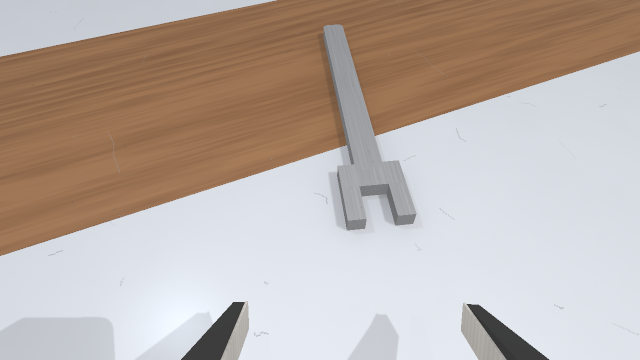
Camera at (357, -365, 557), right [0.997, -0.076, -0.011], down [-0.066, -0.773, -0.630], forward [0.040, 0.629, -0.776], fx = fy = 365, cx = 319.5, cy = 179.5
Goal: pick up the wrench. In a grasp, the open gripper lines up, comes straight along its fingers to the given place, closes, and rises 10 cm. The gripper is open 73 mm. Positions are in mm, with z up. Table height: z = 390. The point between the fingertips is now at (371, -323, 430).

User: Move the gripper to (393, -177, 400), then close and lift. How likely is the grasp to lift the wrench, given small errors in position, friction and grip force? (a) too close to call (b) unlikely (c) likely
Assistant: c

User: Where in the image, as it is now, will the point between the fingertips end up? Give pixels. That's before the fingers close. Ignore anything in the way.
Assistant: (354, 106)

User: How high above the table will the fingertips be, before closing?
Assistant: 10 mm

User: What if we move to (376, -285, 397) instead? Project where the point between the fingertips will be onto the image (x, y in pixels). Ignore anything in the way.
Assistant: (350, 259)

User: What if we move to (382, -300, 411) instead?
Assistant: (369, 274)

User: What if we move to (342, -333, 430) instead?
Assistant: (269, 352)
